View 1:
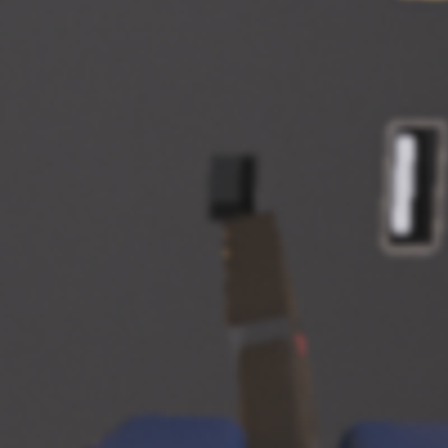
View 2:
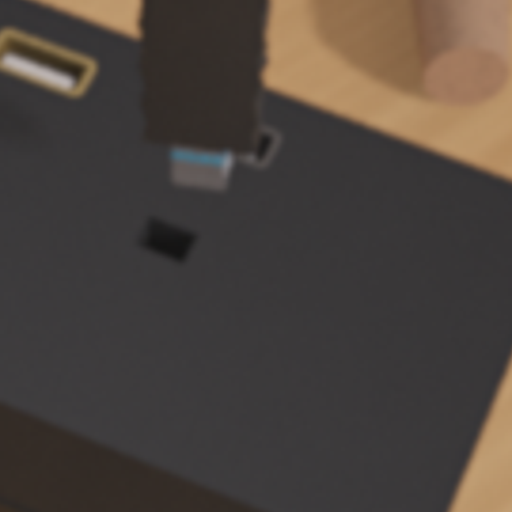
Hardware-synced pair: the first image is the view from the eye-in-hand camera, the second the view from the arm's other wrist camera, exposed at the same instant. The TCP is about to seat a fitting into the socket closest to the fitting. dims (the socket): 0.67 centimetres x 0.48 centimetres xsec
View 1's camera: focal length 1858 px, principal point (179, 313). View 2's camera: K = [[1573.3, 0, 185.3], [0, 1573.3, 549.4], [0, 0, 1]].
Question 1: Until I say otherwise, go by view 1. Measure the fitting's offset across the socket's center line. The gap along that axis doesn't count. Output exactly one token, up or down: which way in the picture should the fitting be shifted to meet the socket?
up
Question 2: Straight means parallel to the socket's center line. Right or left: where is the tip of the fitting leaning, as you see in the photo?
right
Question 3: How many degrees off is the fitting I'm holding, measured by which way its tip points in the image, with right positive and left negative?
9.4°
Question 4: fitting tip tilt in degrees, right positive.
9.4
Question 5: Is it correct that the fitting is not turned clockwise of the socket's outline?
Yes
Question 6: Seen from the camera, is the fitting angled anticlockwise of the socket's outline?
Yes
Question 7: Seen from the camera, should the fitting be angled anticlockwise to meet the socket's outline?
No
